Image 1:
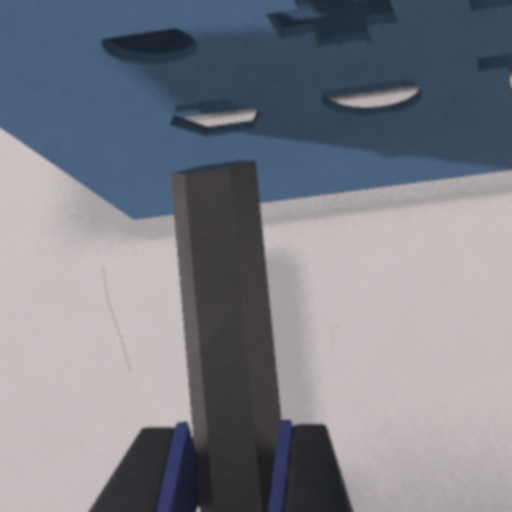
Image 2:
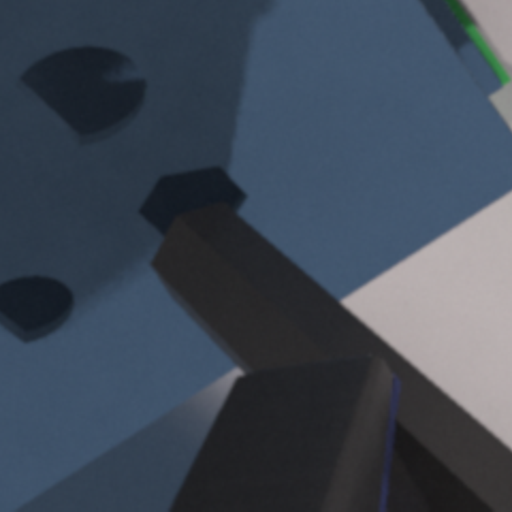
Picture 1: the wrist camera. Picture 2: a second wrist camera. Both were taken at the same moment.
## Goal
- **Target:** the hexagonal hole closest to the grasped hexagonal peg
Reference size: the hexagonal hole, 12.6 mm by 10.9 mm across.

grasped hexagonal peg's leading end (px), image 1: (213, 166)
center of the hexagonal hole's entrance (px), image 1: (215, 118)
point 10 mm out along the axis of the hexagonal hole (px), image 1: (210, 193)
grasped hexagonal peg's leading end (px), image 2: (197, 248)
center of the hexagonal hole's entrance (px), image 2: (191, 207)
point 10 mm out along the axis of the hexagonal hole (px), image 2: (196, 275)
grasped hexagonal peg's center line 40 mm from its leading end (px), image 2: (408, 449)
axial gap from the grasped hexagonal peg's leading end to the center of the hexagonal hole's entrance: 6.5 mm
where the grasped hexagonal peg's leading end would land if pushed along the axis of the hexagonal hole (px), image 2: (194, 205)
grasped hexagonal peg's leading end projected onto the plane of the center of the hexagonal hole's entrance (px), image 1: (216, 119)
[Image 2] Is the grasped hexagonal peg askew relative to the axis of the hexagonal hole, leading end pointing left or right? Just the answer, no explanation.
left
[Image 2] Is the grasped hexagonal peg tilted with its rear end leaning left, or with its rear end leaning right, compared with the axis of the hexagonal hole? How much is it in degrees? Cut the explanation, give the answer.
right, 23°
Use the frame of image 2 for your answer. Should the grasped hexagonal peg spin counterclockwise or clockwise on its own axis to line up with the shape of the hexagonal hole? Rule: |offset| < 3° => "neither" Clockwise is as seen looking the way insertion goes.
counterclockwise
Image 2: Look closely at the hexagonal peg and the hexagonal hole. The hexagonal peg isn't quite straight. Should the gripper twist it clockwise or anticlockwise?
anticlockwise
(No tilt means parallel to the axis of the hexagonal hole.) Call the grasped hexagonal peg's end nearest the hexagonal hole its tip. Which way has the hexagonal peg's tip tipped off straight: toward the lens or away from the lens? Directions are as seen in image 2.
Away from the lens, by 14°.
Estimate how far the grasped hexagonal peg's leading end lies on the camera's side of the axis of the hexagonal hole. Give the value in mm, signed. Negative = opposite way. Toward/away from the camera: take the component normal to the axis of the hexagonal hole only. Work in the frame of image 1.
-0.3
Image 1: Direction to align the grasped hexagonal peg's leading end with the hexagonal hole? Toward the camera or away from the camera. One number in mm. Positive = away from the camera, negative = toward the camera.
-0.3
